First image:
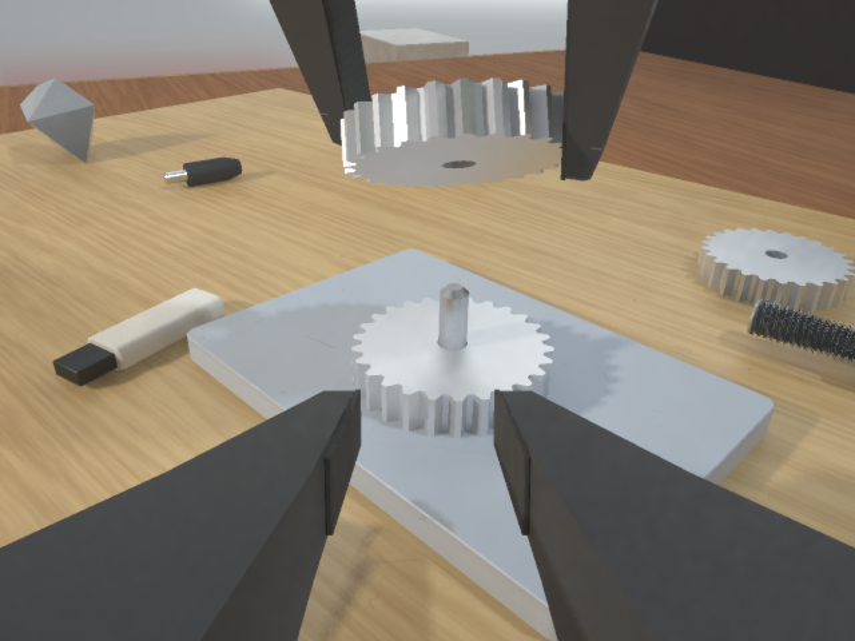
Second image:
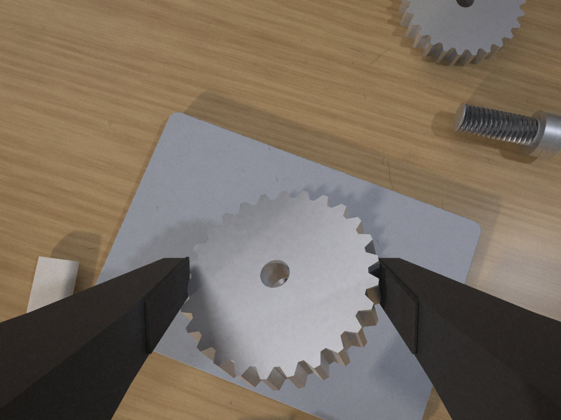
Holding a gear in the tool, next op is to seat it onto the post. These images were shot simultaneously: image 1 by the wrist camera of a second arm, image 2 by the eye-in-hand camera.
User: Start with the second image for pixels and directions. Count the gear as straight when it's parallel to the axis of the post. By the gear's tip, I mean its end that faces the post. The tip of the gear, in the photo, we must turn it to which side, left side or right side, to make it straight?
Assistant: left
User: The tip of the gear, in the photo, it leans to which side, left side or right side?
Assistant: right
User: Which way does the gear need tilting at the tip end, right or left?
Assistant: Left
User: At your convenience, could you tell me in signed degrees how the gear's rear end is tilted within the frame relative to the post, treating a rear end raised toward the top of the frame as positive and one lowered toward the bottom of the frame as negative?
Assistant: +24.5°
